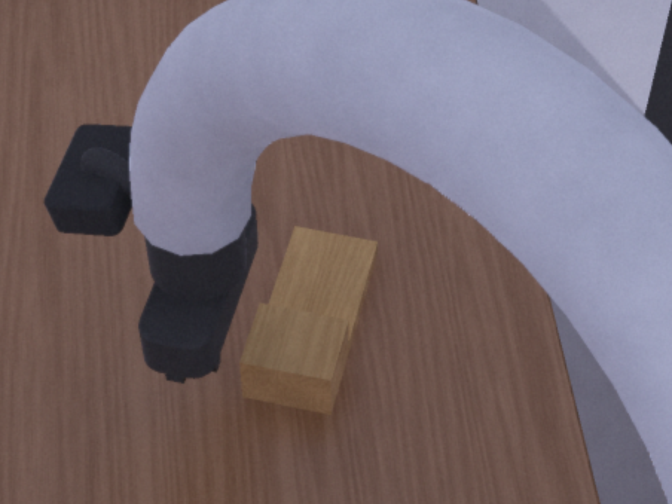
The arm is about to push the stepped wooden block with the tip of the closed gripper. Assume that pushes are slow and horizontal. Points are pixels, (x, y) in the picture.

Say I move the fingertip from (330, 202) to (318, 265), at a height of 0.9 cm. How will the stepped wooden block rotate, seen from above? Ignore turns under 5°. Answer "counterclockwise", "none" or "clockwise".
none
